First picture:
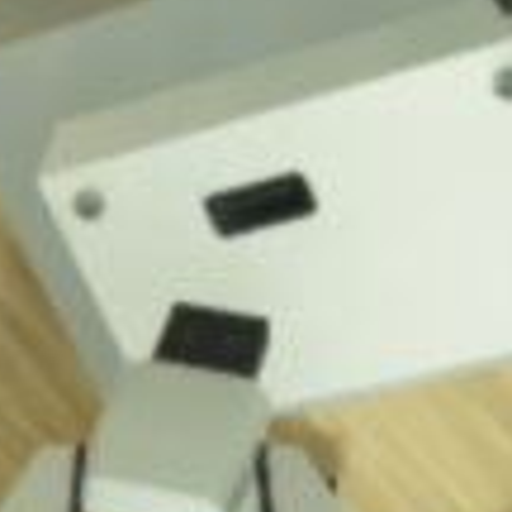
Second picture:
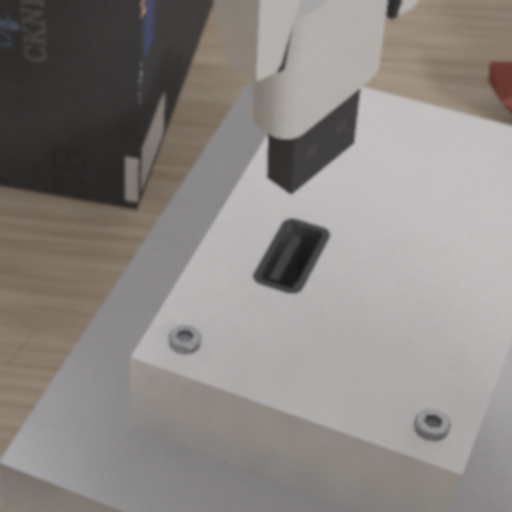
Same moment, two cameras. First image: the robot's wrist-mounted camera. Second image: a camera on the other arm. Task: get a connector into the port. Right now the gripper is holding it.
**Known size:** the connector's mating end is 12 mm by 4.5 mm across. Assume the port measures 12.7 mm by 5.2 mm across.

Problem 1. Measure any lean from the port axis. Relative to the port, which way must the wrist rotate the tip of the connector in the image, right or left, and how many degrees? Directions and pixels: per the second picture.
Left, 3 degrees
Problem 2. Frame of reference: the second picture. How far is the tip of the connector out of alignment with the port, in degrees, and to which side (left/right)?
3 degrees, right
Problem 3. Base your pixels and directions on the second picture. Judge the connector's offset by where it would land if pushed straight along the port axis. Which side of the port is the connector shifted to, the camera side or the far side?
The camera side, 4 mm.
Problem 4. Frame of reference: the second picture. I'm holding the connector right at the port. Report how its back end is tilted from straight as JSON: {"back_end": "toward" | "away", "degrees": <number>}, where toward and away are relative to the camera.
{"back_end": "toward", "degrees": 9}
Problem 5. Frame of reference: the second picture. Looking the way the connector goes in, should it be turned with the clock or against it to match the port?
Against it
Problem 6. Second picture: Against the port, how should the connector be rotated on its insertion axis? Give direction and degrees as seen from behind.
Anticlockwise 22°
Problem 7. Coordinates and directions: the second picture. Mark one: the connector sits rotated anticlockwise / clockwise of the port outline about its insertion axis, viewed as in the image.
clockwise
